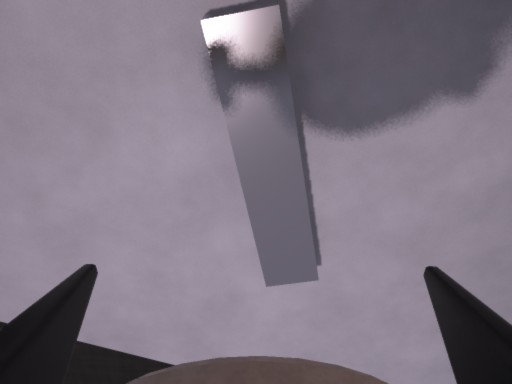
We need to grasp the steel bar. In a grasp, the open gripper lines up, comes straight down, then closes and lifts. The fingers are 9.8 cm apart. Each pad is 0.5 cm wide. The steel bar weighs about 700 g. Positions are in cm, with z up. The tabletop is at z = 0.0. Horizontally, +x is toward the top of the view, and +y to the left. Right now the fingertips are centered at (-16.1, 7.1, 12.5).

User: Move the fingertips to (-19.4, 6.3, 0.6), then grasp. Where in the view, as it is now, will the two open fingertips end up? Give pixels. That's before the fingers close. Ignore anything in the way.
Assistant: (189, 168) and (356, 168)

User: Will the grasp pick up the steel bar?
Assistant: Yes

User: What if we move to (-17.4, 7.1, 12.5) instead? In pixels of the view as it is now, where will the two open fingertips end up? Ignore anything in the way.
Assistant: (106, 300) and (414, 303)

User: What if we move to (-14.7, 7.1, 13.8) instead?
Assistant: (68, 263) and (453, 266)
